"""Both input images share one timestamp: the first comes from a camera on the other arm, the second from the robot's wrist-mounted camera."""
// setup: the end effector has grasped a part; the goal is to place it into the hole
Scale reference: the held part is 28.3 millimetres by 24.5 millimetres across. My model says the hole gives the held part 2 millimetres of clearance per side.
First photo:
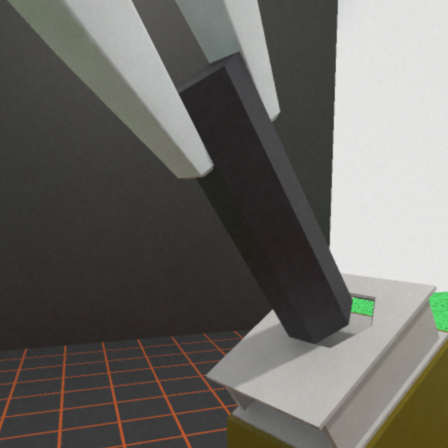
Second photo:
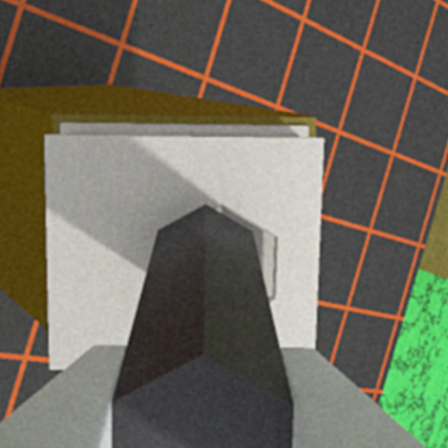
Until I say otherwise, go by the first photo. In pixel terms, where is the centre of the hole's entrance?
[336, 318]
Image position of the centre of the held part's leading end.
[320, 318]
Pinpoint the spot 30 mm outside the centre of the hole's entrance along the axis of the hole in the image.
[308, 254]
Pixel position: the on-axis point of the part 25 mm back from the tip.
[294, 267]
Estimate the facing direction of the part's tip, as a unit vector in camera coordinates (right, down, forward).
[0.42, 0.71, 0.56]
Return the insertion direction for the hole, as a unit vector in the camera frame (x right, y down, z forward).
[0.39, 0.73, 0.56]
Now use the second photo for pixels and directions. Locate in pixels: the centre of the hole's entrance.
[220, 267]
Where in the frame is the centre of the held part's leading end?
[204, 257]
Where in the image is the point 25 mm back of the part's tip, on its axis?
[204, 289]
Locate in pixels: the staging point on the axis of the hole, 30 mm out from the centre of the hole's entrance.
[226, 310]
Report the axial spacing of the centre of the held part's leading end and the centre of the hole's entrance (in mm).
2 mm
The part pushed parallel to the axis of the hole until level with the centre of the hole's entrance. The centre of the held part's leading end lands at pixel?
[204, 254]
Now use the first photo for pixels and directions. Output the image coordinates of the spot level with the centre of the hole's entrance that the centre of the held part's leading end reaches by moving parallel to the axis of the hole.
[323, 323]
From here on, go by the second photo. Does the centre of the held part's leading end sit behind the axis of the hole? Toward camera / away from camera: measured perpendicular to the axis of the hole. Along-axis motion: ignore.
No
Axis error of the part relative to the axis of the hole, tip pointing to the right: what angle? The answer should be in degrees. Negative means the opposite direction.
2
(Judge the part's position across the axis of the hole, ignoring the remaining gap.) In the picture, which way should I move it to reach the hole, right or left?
right
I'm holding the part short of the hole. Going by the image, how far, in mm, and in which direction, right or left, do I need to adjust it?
4 mm, right
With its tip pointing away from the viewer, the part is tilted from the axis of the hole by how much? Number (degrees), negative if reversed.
1
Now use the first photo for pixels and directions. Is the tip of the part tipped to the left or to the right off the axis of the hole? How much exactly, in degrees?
Right, 2°
